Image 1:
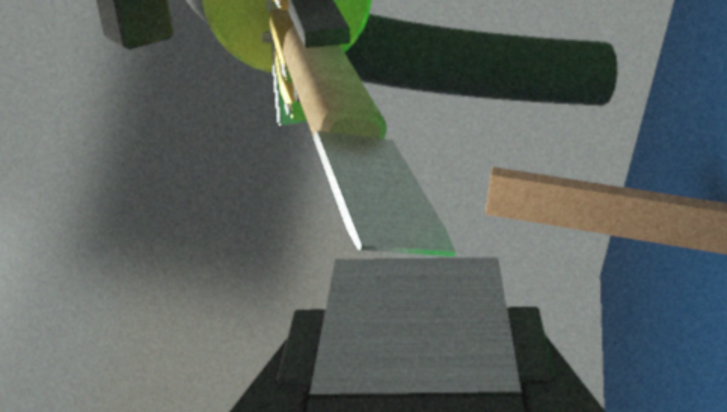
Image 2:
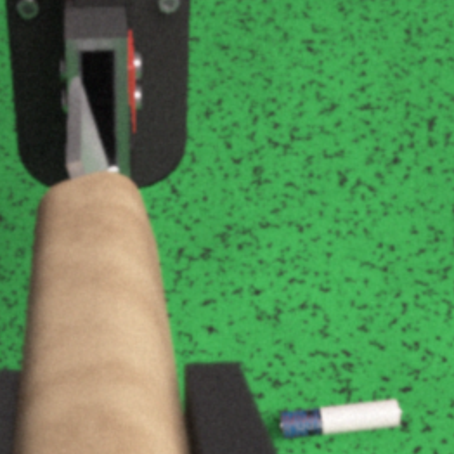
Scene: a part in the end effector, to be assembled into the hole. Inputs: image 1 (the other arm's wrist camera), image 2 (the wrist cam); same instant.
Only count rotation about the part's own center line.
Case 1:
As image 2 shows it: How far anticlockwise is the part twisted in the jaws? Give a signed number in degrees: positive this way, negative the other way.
16
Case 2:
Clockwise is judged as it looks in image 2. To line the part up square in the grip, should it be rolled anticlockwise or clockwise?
clockwise
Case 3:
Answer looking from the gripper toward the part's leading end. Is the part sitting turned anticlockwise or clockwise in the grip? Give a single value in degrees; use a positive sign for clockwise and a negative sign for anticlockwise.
-16
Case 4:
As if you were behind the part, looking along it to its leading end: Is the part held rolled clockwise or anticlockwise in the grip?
anticlockwise
